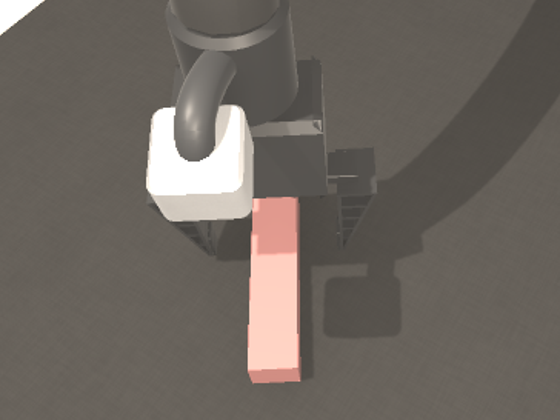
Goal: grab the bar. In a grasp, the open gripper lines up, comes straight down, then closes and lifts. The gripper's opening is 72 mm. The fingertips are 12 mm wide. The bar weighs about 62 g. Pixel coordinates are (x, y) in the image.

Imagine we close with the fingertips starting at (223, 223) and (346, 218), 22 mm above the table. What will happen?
The fingers miss it, and close on air.
